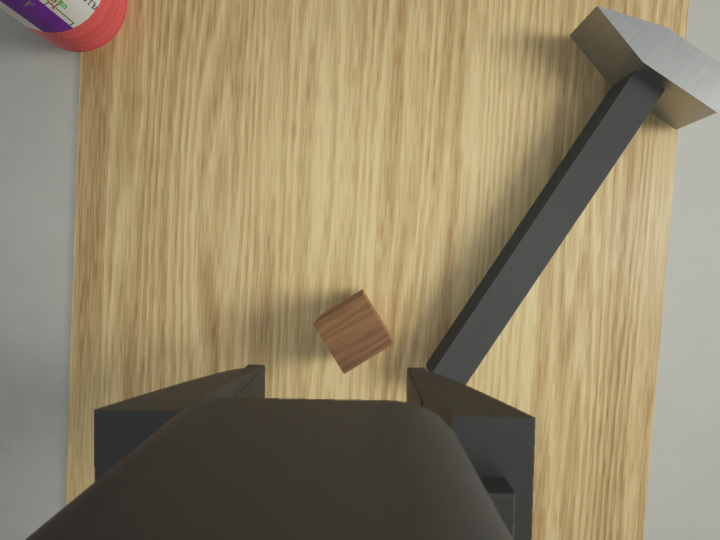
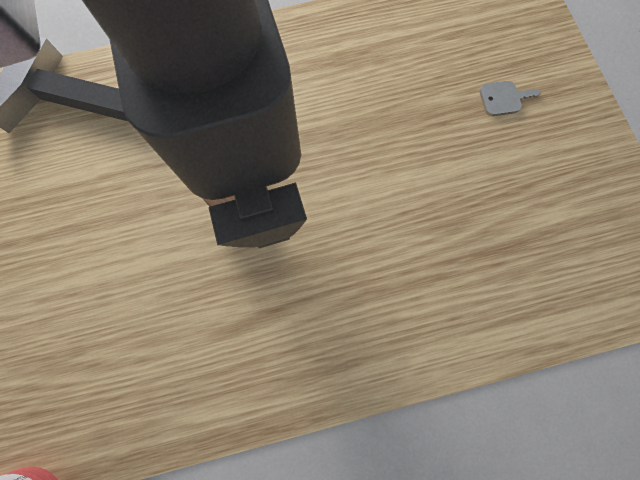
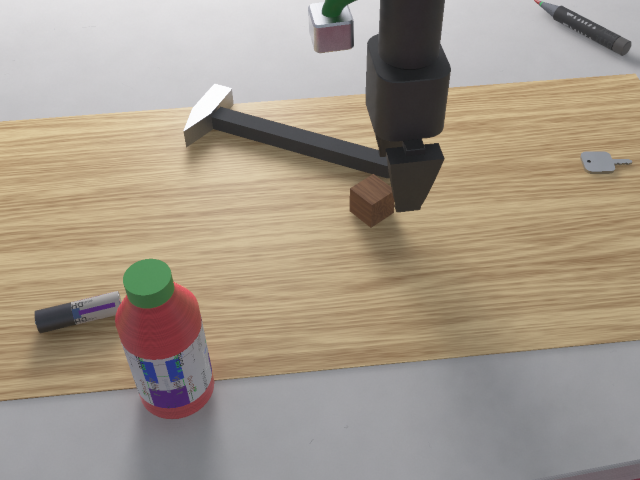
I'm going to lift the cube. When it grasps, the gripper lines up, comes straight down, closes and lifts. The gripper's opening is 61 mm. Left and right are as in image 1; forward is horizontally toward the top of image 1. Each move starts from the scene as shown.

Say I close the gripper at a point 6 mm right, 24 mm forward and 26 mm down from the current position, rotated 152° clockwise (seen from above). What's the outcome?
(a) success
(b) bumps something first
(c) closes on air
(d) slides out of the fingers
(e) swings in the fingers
a

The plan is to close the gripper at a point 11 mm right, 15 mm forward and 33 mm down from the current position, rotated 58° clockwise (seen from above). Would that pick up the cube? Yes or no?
Yes

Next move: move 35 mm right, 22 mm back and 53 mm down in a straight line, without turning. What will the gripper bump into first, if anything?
The hammer

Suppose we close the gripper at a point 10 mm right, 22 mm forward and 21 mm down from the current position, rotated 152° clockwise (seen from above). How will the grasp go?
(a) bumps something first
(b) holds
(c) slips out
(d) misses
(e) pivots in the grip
b

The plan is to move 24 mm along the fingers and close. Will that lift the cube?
No.

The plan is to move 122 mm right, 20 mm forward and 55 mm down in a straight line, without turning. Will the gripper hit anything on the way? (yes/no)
yes
